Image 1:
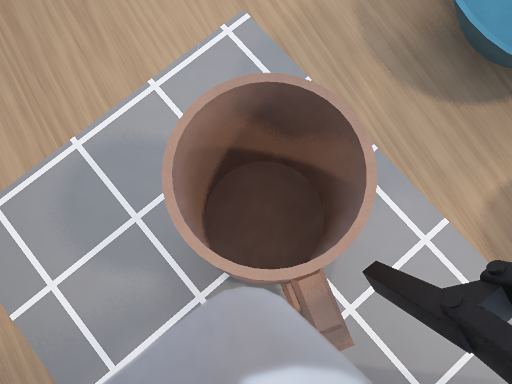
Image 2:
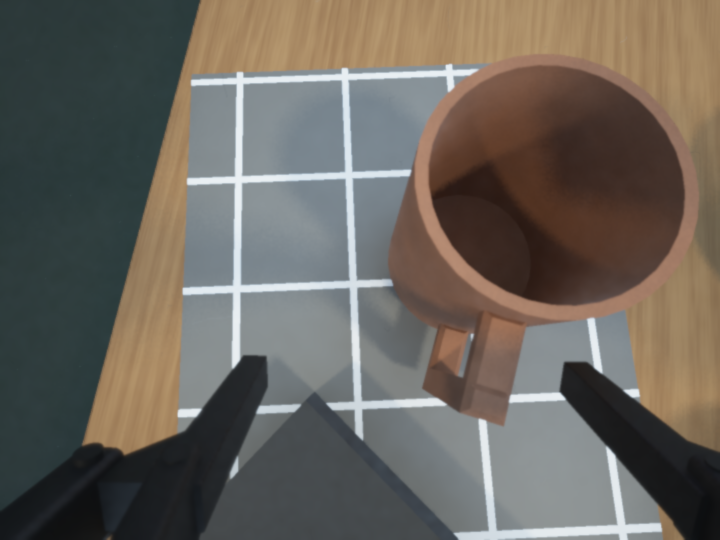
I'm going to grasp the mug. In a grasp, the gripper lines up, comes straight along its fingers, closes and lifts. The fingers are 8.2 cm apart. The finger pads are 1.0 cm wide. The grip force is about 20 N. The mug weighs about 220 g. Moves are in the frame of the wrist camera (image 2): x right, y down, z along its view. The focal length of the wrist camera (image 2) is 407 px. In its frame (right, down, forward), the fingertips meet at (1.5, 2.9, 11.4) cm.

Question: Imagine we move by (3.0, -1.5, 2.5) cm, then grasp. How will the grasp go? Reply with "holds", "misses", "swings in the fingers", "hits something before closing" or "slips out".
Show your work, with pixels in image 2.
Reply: Open fingertips: (370, 309) and (612, 314)
Their height above the table: 5.9 cm
Way in: clear.
The fingers overlap it by 3.4 cm from their tips.
Width at the pads: 4.0 cm
Once gripped, the pads press on it head-on.
Weight: about 220 g
Center of mass: (484, 252)
The pads can hold that.
Answer: holds
